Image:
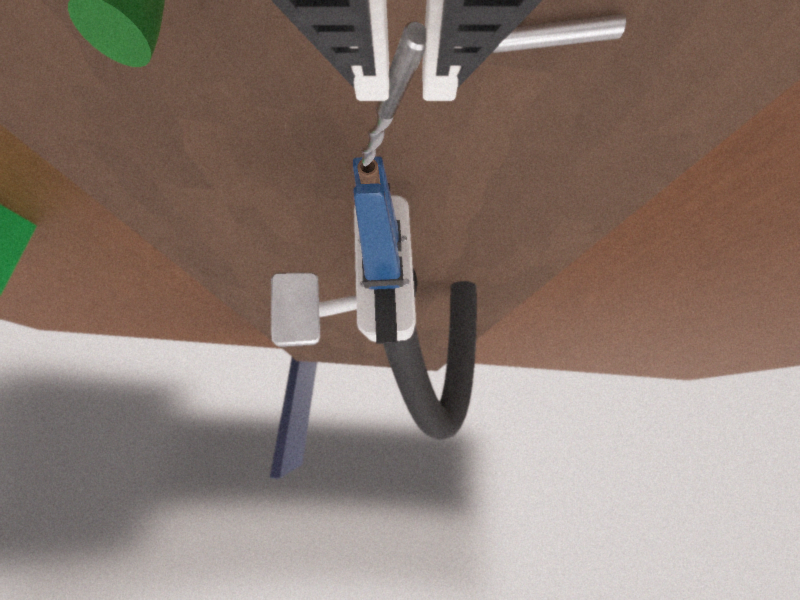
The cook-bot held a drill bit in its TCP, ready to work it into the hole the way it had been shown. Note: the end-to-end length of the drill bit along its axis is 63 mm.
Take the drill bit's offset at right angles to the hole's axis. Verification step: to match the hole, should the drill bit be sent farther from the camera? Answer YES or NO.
YES
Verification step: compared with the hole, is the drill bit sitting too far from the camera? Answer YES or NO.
NO
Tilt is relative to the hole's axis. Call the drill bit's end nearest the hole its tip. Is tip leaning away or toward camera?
away
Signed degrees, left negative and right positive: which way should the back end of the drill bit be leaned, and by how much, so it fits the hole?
-13°
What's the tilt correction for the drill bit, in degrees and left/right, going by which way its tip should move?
13° right
